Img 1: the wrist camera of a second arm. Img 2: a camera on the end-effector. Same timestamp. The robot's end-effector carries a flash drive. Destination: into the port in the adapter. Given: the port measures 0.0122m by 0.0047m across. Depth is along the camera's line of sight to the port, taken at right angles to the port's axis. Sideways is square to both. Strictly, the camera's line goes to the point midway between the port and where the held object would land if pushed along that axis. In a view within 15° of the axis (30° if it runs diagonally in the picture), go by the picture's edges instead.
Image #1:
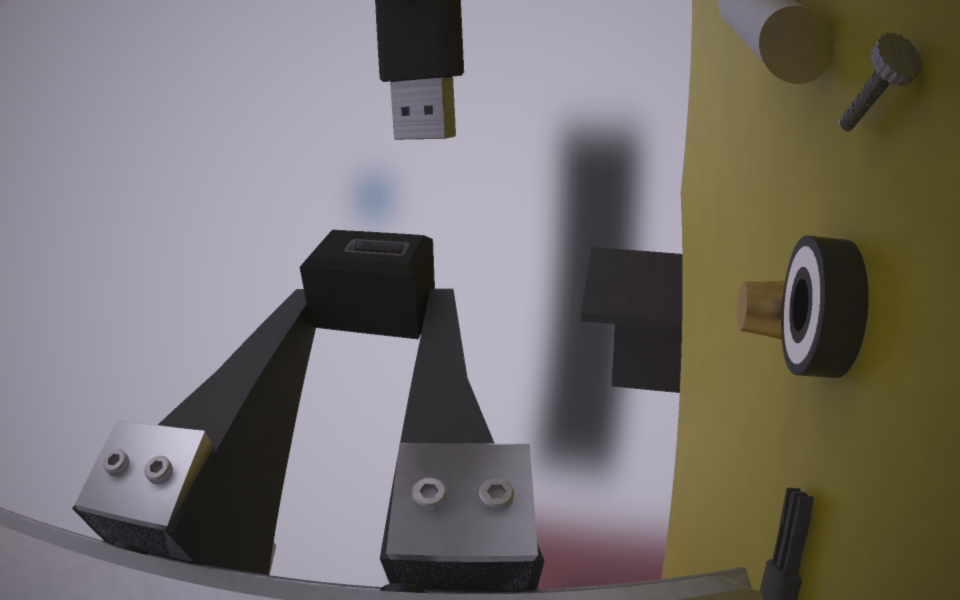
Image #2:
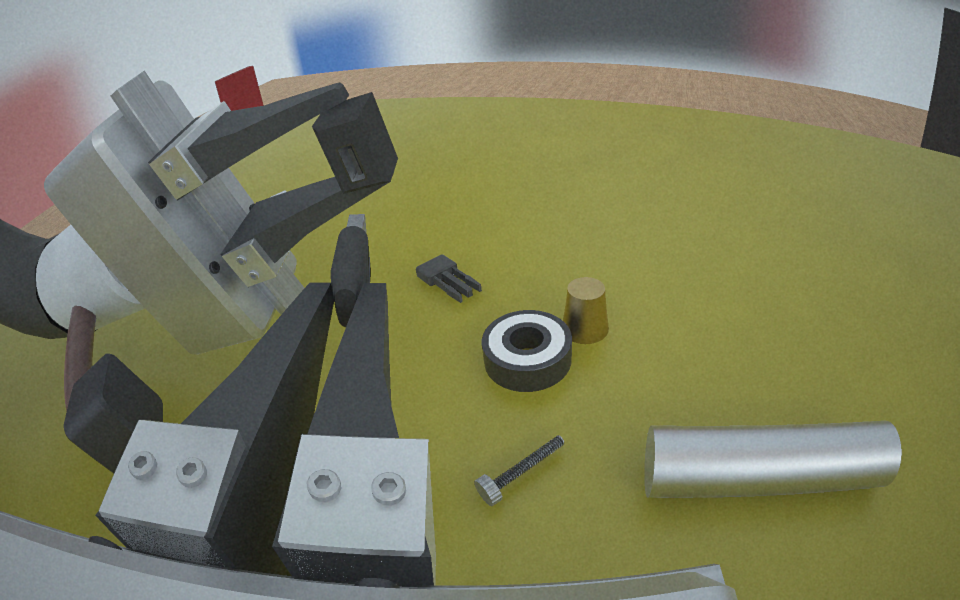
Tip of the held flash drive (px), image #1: (424, 138)
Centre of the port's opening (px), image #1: (376, 247)
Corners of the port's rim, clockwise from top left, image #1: (354, 240), (406, 244), (400, 254), (346, 250)
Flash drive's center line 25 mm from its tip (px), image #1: (417, 14)
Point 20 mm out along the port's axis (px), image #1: (369, 158)
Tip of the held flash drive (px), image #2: (358, 232)
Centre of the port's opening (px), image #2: (351, 163)
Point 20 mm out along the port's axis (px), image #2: (335, 198)
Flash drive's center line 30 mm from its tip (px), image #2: (348, 295)
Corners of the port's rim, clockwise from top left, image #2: (337, 149), (351, 145), (365, 178), (352, 181)
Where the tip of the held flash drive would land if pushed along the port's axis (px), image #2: (374, 189)
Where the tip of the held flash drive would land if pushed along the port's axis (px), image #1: (428, 243)
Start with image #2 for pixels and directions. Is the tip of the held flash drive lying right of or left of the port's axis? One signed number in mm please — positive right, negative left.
9.6
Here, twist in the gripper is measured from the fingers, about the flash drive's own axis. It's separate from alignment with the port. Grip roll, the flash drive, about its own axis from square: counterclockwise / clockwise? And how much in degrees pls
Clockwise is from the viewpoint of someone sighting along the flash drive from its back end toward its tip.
0°
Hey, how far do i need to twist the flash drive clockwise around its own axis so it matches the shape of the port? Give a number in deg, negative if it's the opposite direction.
-17
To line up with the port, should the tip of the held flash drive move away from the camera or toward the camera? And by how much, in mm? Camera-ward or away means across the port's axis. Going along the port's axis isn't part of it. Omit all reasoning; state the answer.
Toward, 5.8 mm
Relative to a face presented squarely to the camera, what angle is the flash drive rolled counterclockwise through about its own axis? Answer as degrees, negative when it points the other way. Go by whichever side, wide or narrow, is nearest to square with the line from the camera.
13
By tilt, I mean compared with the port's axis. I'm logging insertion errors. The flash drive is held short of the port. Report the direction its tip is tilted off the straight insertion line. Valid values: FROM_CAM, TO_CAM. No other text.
FROM_CAM
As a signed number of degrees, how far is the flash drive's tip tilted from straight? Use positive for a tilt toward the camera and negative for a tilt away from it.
-10°
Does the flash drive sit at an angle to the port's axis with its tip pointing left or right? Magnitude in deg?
Left, 4°
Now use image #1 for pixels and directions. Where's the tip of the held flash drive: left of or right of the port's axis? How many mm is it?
Right, 11.2 mm
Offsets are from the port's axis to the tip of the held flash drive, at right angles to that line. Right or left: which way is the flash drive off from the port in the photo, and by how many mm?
Right, 11.2 mm
